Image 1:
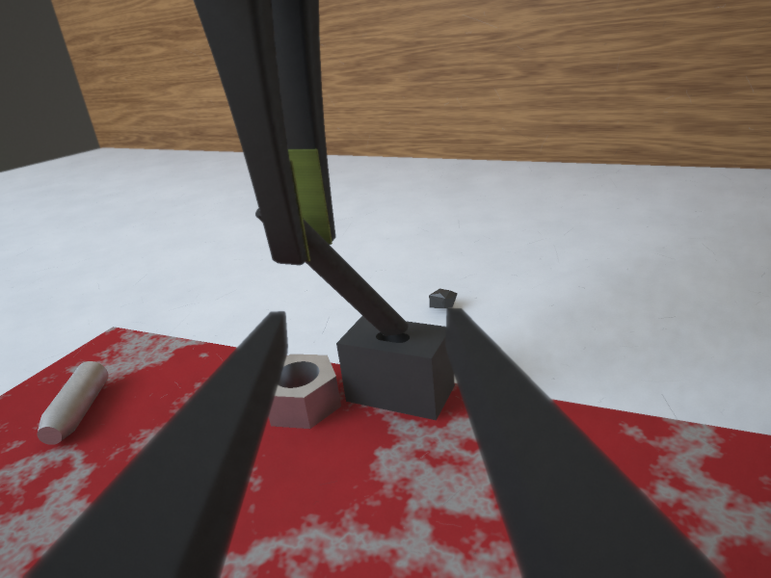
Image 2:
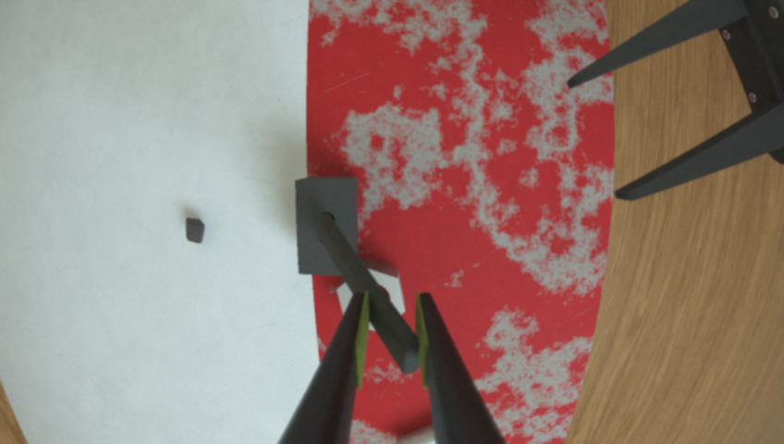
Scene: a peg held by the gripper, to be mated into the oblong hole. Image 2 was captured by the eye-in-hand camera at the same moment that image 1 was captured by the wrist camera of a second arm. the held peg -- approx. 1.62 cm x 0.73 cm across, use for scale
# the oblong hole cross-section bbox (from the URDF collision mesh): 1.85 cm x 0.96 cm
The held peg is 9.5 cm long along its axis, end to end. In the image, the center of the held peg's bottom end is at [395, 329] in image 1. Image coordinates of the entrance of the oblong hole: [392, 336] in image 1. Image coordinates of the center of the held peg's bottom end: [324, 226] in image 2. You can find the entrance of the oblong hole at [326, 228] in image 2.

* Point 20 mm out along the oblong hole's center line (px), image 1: [388, 303]
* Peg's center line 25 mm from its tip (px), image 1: [367, 302]
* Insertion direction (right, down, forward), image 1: [0.10, 0.89, 0.43]
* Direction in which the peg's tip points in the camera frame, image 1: [0.56, 0.58, 0.59]
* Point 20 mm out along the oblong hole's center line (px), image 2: [319, 236]
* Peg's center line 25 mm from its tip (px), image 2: [340, 251]
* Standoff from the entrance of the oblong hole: 5 mm
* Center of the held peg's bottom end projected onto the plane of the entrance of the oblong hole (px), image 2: [326, 225]
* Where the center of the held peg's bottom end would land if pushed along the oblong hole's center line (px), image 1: [396, 337]
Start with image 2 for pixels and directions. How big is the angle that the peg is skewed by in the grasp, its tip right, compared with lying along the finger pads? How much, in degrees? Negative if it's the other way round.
-27
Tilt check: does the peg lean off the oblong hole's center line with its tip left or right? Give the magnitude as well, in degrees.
27° left
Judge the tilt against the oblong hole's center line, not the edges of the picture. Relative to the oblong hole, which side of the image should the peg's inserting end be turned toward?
Right
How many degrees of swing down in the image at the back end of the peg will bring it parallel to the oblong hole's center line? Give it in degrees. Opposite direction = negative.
-19
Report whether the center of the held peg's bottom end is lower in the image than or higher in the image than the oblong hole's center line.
Higher
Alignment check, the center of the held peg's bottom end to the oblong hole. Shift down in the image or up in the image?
Down
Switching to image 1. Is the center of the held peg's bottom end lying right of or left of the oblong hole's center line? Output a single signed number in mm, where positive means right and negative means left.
2
